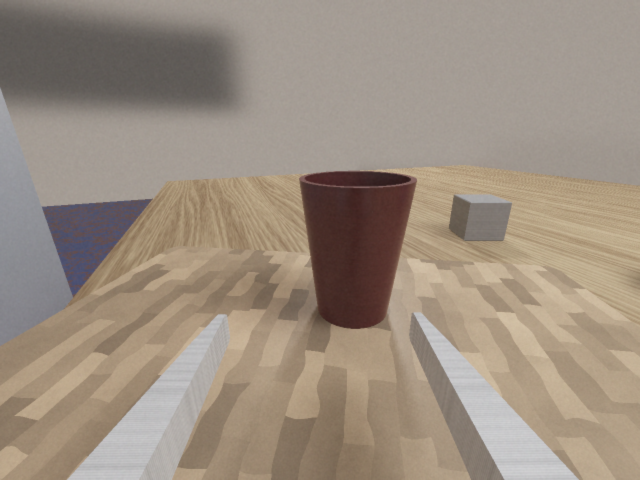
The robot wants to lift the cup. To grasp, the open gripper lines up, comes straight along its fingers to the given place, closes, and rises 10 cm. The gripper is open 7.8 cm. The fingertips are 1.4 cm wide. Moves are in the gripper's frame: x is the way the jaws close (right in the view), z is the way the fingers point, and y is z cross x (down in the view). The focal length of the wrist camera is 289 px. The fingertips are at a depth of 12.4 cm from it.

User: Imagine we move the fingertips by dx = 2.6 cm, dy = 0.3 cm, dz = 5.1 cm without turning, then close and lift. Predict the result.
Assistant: The fingers miss it, and close on air.

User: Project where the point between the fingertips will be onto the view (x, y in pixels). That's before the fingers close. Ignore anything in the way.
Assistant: (362, 276)

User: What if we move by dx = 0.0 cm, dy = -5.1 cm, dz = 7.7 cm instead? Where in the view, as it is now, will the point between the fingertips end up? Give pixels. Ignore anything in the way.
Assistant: (318, 178)

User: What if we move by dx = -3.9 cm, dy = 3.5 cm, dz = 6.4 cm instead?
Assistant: (261, 309)
